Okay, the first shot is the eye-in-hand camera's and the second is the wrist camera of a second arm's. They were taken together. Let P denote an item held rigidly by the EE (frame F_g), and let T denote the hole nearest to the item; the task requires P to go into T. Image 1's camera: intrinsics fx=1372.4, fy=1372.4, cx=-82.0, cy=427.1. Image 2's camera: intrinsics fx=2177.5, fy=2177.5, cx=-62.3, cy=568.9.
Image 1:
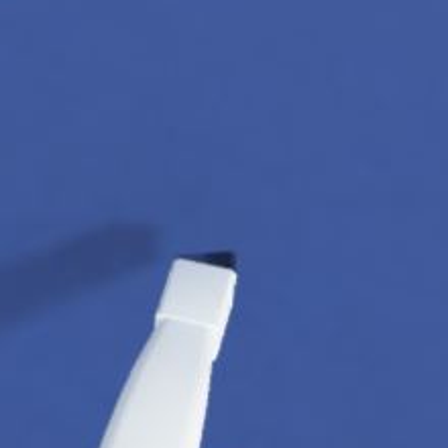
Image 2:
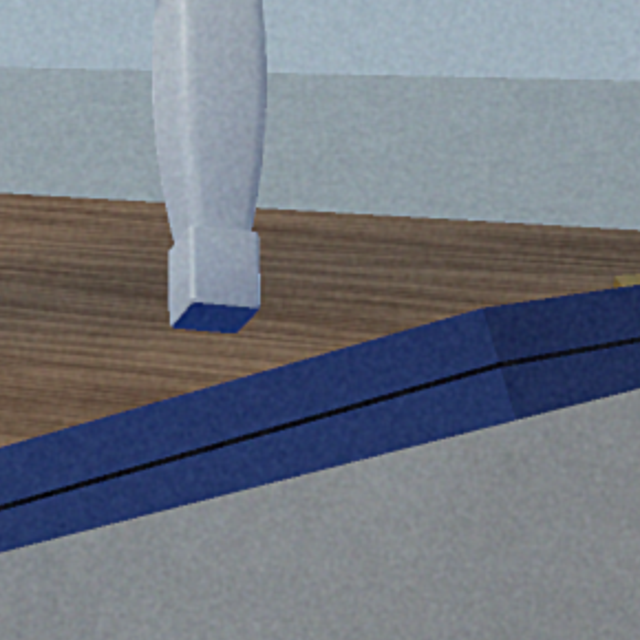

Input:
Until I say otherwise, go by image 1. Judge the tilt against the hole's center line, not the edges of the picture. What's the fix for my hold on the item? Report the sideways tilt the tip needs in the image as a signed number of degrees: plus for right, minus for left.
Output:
-19°
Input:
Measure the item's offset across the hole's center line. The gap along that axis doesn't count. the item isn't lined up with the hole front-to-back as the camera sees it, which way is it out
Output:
forward, toward the camera
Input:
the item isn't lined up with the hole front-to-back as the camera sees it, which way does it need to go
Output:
back, away from the camera
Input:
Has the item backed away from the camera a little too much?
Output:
No
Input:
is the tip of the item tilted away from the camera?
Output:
no
